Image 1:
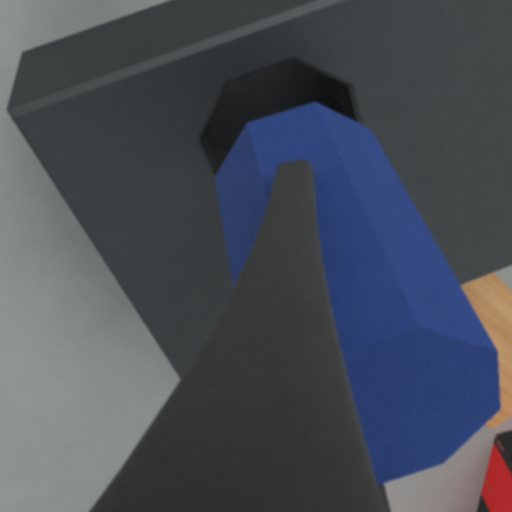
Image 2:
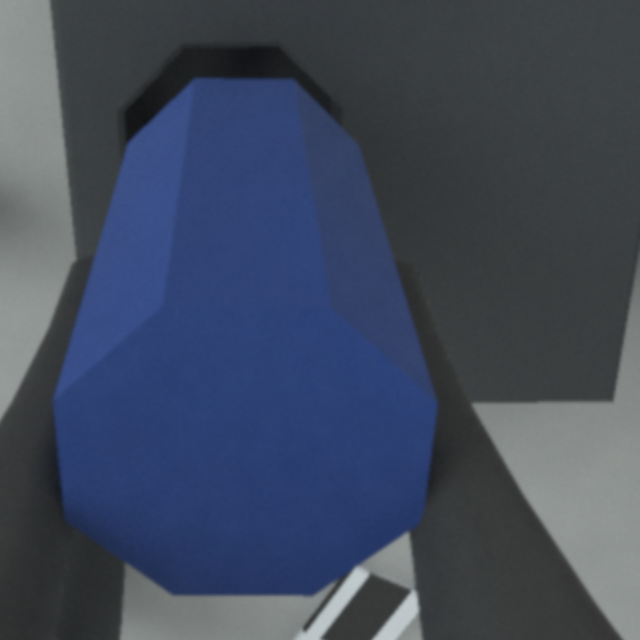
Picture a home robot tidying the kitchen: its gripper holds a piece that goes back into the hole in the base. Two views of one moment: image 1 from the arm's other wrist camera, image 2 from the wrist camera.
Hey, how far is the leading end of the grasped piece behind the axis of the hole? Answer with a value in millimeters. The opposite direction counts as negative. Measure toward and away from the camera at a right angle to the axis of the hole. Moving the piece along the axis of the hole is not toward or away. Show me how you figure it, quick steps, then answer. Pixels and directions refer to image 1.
Image 1: tip at (300, 179), hole at (284, 141)
Image 2: tip at (243, 187), hole at (233, 155)
Let g be the gap along the axis, d the offset away from image 1's camera, and s the offset to the right in image 1
s ≈ -0.1 mm
In image 1 it looks 9.2 mm out along the axis: 0.53 g + 0.85 d = 9.2
In image 2 it looks 1.7 mm across the axis (right is positive): 0.99 d - 0.15 s = 1.7
Solving: g = 14.6 mm, d = 1.7 mm
So: 1.7

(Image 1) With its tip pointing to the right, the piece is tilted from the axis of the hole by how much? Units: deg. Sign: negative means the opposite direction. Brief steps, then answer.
Tip at (300, 179)
50 mm back along its center line: (361, 351)
If it were straight, that would be at (375, 344)
The difference has a component of 15.1 px to the left
At about 6.23 px/mm, that's 15.1 / 6.23 = 2.4 mm
Its rear end leans asin(2.4 / 50) = 3° that way, so its tip points to the right
So: 3
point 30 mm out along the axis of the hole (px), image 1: (316, 213)
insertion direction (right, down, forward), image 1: [-0.26, -0.57, 0.78]
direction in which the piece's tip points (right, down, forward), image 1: [-0.22, -0.59, 0.77]
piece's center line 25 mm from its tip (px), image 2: (243, 266)
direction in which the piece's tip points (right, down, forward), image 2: [0.00, -0.45, 0.89]
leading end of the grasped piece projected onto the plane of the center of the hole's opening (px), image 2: (243, 155)
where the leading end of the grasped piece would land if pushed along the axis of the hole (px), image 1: (285, 146)
